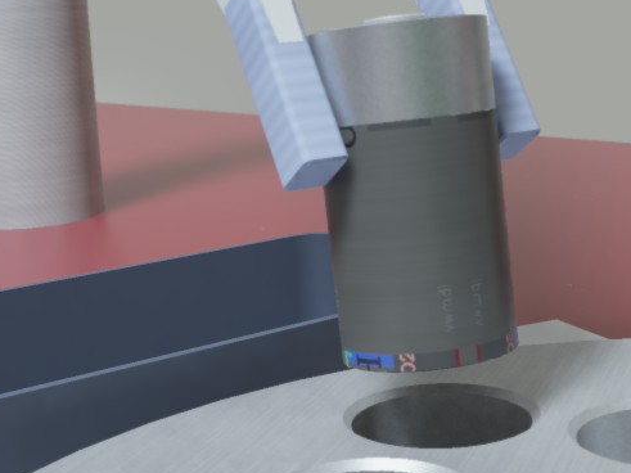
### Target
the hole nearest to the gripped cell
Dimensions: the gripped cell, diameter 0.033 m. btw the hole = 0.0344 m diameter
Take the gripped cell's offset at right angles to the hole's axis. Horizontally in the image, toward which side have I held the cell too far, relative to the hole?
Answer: The left.
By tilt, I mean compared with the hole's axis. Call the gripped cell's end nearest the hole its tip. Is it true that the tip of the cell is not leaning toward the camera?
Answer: No
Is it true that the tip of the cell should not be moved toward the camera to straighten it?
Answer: Yes
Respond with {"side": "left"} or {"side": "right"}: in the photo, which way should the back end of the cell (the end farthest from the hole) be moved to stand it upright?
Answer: {"side": "right"}
